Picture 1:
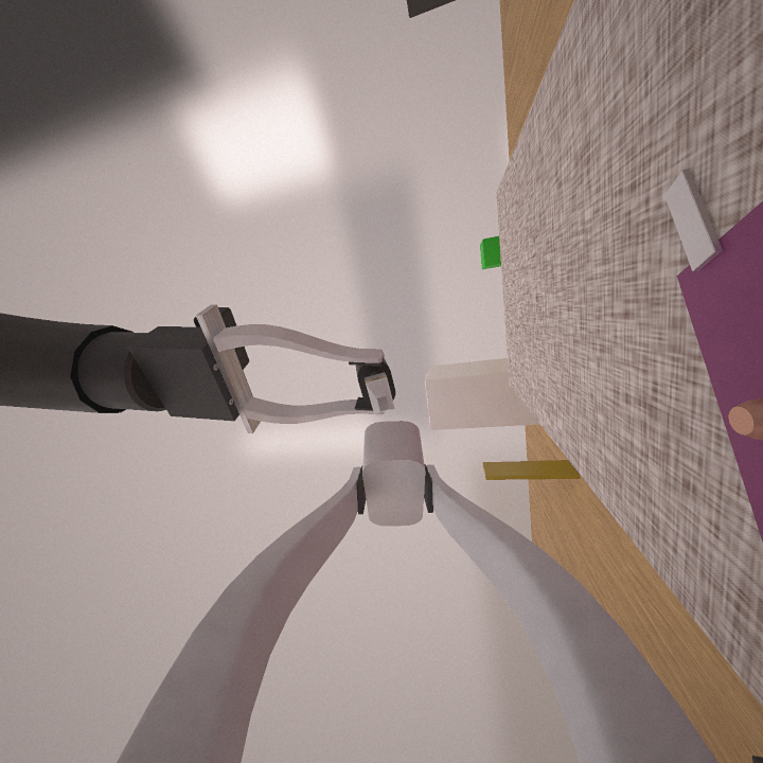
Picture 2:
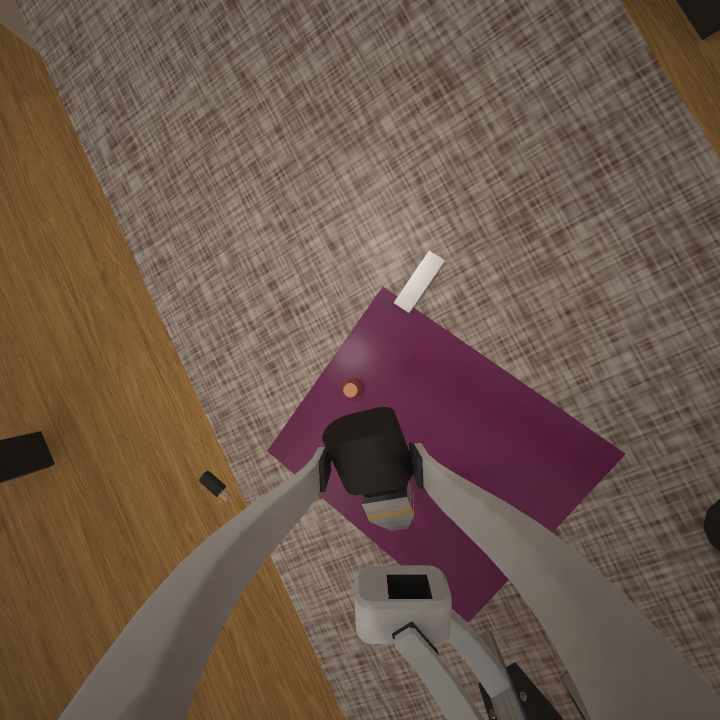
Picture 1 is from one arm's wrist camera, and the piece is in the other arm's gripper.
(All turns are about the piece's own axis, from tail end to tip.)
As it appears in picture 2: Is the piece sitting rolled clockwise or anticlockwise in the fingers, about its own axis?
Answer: Clockwise
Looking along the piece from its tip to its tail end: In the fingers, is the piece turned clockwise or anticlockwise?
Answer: Anticlockwise
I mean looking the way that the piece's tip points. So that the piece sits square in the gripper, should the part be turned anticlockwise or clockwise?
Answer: Anticlockwise
